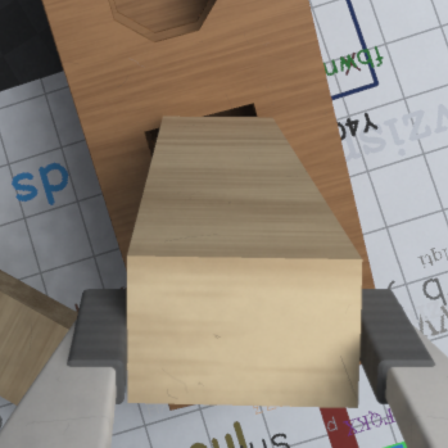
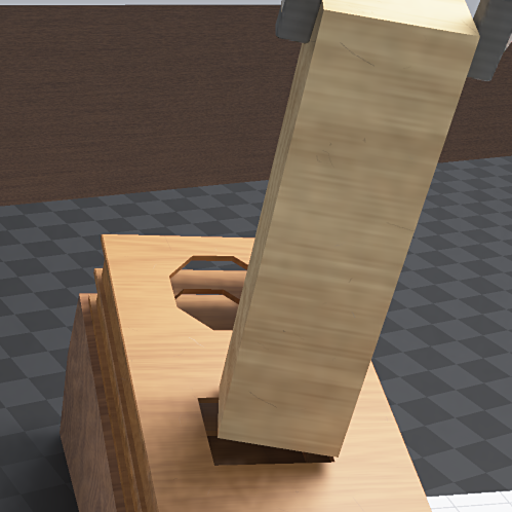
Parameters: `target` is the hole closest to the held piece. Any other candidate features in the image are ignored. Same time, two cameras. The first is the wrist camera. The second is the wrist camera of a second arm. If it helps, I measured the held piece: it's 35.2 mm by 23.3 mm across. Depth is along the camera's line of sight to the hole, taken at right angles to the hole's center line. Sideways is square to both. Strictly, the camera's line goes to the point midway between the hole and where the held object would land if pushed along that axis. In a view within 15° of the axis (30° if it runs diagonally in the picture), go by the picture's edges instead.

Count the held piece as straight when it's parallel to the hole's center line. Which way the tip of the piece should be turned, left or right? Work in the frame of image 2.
It should be turned to the left.

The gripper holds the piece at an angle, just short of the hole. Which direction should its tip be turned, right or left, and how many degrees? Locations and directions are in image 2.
Left, 4 degrees

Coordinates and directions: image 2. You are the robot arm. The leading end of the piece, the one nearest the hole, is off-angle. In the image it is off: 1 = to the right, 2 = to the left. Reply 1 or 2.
1

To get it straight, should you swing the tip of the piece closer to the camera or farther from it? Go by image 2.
farther

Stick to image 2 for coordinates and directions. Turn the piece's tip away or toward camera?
away

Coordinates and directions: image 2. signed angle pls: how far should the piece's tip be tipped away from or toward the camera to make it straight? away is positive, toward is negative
+7°

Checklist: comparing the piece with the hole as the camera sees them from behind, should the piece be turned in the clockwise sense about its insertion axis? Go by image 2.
No

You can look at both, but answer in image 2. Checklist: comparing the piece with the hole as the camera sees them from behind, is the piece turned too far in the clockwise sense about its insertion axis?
Yes

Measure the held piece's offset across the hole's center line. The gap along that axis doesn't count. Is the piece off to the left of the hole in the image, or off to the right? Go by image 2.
It's off to the right.

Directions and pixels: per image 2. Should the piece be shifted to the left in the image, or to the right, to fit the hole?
It should be shifted to the left.

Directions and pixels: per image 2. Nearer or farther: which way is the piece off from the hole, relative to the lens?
Farther

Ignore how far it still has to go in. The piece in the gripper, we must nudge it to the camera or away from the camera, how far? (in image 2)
To the camera, 2.0 mm.

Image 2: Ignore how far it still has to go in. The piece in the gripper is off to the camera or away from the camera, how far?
Away from the camera, 2.0 mm.
